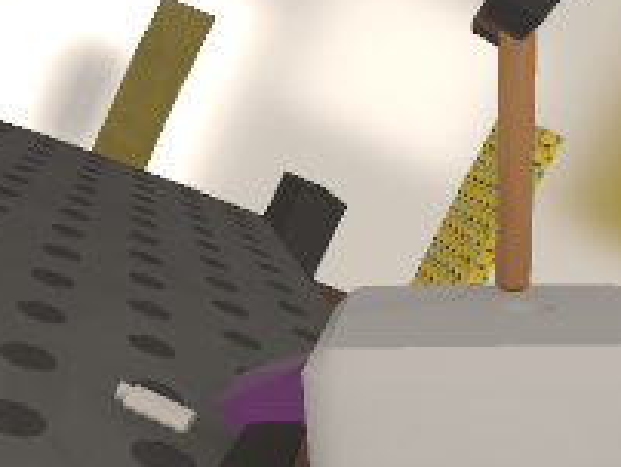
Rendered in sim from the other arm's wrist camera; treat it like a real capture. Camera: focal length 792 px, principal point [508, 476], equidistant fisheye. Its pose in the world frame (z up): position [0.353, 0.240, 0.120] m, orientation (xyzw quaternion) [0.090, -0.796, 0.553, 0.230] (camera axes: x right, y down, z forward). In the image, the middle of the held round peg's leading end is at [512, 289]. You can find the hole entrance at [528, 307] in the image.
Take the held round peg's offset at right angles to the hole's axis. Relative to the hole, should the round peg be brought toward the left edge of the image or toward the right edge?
It should be brought toward the right edge.
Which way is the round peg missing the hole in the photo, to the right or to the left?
It's missing it to the left.
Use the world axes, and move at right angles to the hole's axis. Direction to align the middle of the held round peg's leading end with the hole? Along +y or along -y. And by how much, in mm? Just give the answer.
9.3 mm +y
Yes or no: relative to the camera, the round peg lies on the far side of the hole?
Yes
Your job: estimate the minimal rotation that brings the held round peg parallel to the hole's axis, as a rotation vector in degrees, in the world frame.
[0, 0, 0]
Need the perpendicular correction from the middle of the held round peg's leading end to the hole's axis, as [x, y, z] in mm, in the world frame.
[-0.7, 9.3, -0.1]
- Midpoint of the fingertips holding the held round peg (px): [496, 31]
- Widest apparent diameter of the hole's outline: 56 px
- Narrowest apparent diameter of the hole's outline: 12 px
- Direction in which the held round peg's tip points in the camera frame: [-0.02, 0.91, 0.41]
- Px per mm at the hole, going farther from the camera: 2.0
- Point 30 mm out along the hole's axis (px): [534, 16]
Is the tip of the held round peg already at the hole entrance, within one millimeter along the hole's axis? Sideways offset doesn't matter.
Yes
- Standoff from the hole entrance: 0.1 mm
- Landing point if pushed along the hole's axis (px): [512, 290]
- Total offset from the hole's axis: 9.3 mm
